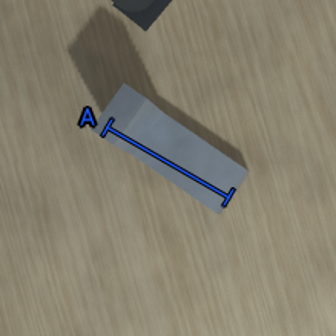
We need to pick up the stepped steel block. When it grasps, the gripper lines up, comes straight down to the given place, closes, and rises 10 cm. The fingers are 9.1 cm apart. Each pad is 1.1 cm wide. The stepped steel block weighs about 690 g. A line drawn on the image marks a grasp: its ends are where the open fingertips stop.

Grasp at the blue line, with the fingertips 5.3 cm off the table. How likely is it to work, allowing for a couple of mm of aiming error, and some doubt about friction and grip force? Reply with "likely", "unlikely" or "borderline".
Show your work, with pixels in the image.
Open fingertips: (107, 127) and (228, 197)
Way in: a finger hits the stepped steel block at (95, 130).
Answer: unlikely
